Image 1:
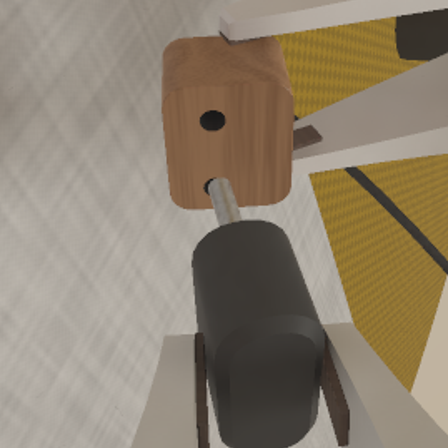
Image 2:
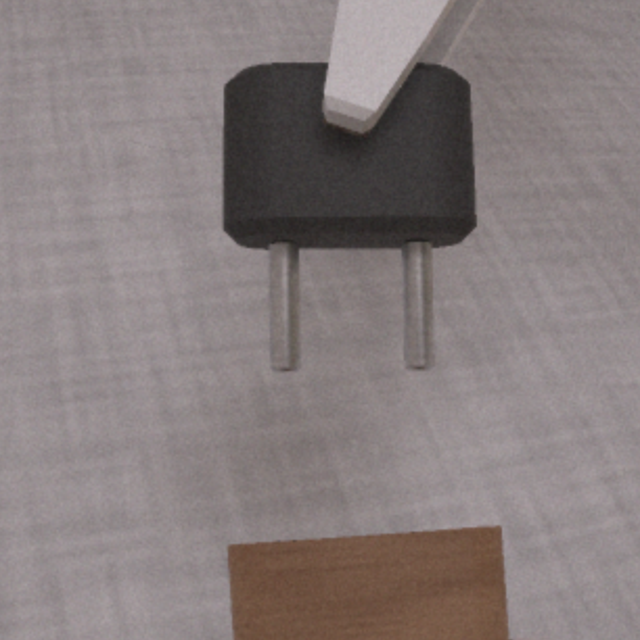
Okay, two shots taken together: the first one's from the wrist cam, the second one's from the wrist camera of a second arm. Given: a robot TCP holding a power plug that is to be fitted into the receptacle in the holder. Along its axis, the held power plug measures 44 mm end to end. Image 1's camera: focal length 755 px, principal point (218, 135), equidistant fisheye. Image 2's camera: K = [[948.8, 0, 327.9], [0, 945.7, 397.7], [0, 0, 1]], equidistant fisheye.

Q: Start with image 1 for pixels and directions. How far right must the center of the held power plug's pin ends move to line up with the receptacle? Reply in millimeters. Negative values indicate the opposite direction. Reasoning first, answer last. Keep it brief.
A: Leading end at (220, 222), receptacle at (214, 155)
Gap along the axis ≈ 23.3 mm
Pushed straight in, it lands at (214, 149)
Its miss has a component of 1.1 px right
Scale that way ≈ 4.5 px/mm
Offset = 1.1 / 4.5 = 0.2 mm
Final answer: -0.2
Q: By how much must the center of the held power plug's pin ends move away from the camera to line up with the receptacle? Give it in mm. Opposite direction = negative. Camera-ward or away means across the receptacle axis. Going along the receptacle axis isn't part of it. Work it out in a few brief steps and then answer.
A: Image 1: leading end at (220, 222), receptacle at (214, 155)
Image 2: leading end at (352, 371), receptacle at (352, 536)
Let g be the gap along the axis, d the offset away from image 1's camera, and s the offset to the right in image 1
s ≈ 0.2 mm
In image 1 it looks 13.4 mm out along the axis: 0.63 g + 0.78 d = 13.4
In image 2 it looks 23.3 mm out along the axis: 1.0 g = 23.3
Solving: g = 23.3 mm, d = -1.6 mm
Final answer: 1.6
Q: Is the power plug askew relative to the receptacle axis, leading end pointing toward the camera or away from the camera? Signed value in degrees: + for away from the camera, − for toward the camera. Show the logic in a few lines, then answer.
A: If it were straight, the power plug would be seen about 44° from end-on
It's seen about 42° from end-on
Its rear end leans 44 - 42 = 2° toward the camera, so its leading end points away from the camera
Final answer: 2
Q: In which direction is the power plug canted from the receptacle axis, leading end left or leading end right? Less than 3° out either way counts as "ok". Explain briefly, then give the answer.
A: Leading end at (220, 222)
30 mm back along its center line: (253, 336)
If it were straight, that would be at (231, 344)
The difference has a component of 23.3 px right
At about 5.9 px/mm, that's 23.3 / 5.9 = 3.9 mm
Its rear end leans asin(3.9 / 30) = 7° that way, so its leading end points left
Final answer: left
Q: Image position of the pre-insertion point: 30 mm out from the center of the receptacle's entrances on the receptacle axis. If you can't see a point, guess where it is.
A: (222, 253)
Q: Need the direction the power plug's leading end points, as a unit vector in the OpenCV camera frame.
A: [-0.18, -0.56, 0.81]
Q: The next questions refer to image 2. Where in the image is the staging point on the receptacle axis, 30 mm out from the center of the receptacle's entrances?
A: (337, 325)
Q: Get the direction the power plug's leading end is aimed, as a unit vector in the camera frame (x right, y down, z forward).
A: [0.02, 1.00, -0.01]
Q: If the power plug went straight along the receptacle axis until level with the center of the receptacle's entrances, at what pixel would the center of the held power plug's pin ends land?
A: (364, 535)
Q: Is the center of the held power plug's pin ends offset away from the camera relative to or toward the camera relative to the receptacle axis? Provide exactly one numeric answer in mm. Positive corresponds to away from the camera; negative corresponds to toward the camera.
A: -0.1
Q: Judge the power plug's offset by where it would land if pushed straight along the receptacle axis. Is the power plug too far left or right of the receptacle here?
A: right
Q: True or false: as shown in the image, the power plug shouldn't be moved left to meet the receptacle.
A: False
